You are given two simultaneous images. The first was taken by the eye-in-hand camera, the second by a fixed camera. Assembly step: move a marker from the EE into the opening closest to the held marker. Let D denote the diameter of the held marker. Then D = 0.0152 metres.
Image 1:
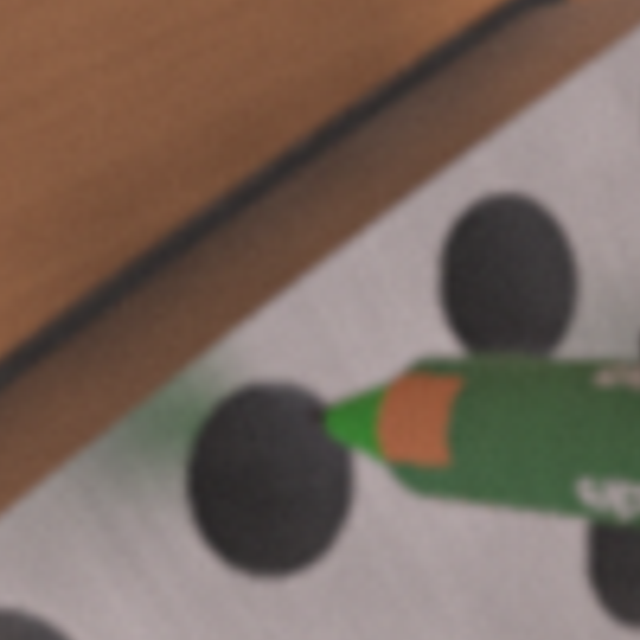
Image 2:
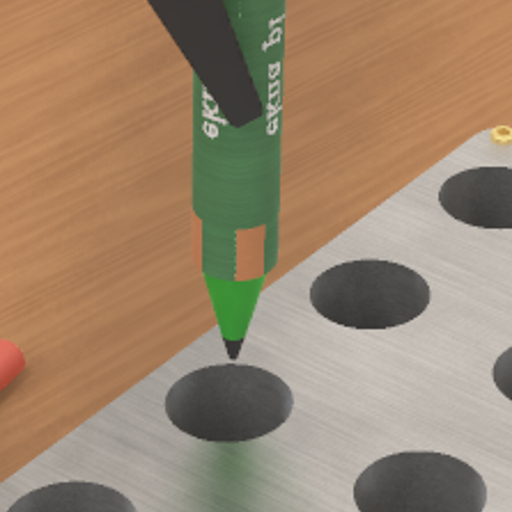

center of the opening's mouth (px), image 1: [273, 479]
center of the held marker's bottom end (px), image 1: [314, 416]
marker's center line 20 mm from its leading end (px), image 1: [420, 425]
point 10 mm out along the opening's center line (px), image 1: [319, 483]
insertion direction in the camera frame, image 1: [-0.68, -0.02, 0.73]
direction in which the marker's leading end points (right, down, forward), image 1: [-0.70, -0.06, 0.71]
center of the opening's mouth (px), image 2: [229, 402]
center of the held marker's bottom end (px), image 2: [233, 357]
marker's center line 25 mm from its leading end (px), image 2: [235, 246]
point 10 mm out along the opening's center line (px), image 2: [227, 358]
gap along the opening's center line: 4.3 mm
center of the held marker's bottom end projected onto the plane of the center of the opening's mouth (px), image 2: [233, 376]
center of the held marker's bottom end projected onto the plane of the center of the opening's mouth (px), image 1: [295, 416]

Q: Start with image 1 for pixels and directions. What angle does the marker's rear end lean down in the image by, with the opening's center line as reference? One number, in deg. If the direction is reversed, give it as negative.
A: +2

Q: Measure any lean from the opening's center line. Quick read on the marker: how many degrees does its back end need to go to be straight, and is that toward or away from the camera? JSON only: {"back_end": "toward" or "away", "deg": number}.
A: {"back_end": "toward", "deg": 2}

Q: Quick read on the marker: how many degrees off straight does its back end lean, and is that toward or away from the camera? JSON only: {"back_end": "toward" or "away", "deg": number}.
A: {"back_end": "away", "deg": 2}

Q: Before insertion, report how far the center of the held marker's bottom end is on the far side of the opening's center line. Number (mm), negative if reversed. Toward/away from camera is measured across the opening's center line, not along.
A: +2.5

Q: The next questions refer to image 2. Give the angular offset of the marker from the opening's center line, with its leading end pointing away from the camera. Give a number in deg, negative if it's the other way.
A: +1
